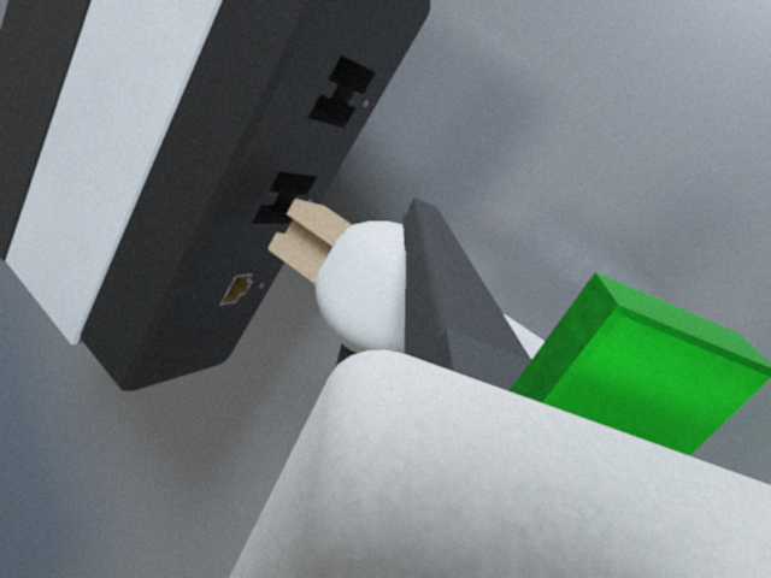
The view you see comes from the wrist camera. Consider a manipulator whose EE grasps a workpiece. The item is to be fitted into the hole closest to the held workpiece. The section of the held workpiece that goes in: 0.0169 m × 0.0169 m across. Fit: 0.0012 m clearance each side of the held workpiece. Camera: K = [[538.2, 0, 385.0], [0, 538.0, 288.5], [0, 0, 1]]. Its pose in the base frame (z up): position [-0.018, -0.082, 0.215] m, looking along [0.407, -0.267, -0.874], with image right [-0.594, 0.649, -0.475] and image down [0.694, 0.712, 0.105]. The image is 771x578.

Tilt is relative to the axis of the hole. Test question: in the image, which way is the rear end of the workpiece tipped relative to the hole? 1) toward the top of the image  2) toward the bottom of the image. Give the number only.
1
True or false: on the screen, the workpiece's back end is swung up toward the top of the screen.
True
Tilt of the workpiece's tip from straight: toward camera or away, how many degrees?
Toward, 2.3°
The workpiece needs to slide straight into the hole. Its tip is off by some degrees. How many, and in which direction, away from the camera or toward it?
2.3 degrees, toward the camera.
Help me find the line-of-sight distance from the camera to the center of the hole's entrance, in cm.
17.5 cm
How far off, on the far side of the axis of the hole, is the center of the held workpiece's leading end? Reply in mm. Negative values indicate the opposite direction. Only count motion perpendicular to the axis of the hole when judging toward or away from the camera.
-5
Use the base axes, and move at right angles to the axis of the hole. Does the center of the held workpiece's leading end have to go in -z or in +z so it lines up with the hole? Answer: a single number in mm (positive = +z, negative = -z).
-6
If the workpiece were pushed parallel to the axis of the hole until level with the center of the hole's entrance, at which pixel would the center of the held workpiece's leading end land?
[270, 202]
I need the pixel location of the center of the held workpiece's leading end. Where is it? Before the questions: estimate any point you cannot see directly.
[295, 225]
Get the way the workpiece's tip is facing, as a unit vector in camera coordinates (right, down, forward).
[-0.79, -0.56, 0.27]
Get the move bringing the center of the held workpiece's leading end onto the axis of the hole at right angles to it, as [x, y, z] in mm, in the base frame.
[-1.2, -0.1, -6.2]
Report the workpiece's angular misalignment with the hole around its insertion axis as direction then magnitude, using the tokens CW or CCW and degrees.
CW 8.4
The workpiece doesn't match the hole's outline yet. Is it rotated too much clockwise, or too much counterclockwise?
It's rotated too much clockwise.
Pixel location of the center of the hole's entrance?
[285, 200]
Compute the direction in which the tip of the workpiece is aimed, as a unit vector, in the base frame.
[0.19, -0.98, 0.08]
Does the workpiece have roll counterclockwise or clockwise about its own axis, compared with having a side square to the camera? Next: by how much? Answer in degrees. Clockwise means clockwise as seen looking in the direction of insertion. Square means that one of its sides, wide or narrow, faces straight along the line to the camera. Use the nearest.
counterclockwise, 13.1 degrees
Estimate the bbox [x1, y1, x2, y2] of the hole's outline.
[253, 172, 314, 224]
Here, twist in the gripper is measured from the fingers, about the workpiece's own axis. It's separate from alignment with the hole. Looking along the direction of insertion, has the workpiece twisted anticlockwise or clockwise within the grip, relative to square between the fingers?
clockwise
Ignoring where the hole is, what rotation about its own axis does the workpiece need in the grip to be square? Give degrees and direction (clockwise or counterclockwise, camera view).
15.5° counterclockwise
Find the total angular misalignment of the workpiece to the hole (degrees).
6.9 degrees
